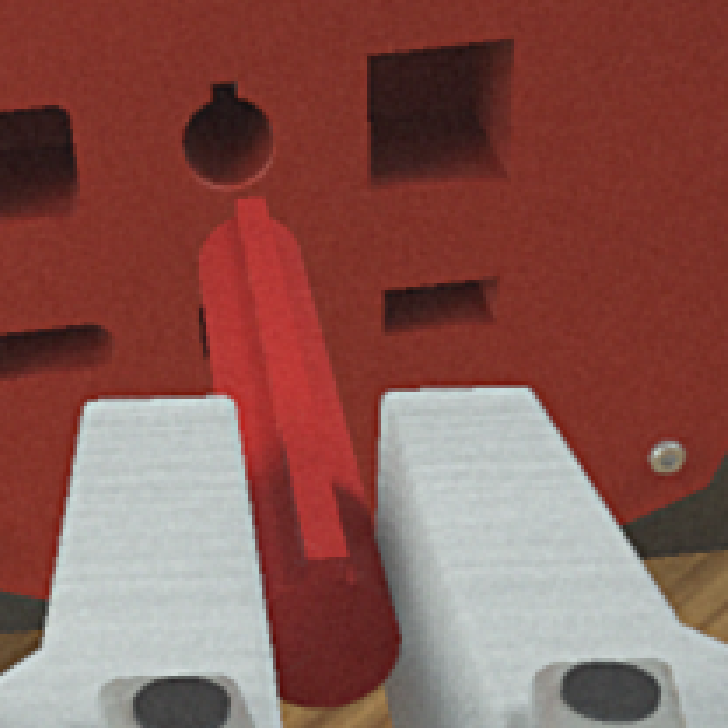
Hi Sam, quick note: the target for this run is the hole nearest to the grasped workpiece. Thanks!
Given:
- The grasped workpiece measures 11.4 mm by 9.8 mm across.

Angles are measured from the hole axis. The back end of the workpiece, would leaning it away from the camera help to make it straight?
Yes
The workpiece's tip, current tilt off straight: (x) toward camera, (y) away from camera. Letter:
y
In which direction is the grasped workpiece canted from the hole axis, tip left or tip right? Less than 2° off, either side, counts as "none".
none
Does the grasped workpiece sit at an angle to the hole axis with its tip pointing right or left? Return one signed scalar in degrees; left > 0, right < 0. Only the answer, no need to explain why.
-1
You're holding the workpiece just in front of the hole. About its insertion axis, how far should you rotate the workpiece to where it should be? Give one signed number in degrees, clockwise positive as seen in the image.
-4°
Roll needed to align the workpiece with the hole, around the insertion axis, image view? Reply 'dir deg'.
ccw 4
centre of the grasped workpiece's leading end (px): (250, 265)
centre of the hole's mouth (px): (228, 143)
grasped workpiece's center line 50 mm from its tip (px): (299, 516)
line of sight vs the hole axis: 22°
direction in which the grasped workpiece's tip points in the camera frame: [-0.03, -0.55, 0.83]
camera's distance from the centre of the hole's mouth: 20.1 cm
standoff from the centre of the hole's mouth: 30.6 mm
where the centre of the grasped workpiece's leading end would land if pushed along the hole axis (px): (222, 143)
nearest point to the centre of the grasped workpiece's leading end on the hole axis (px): (258, 265)
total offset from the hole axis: 0.8 mm
